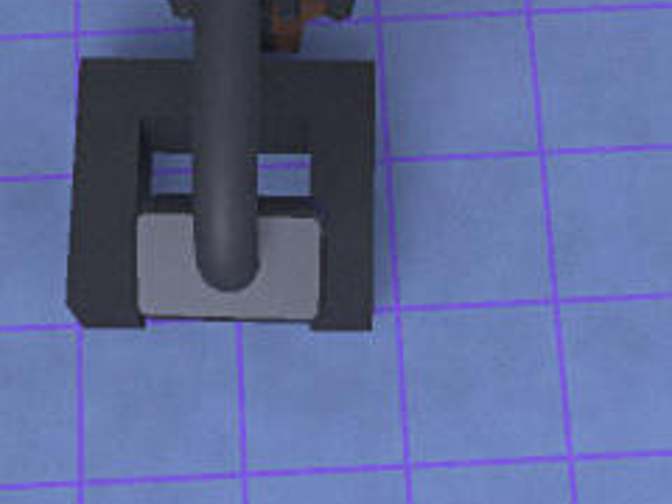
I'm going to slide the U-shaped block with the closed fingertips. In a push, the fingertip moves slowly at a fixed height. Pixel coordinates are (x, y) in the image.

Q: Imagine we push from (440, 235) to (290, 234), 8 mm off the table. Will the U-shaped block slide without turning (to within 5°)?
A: No.
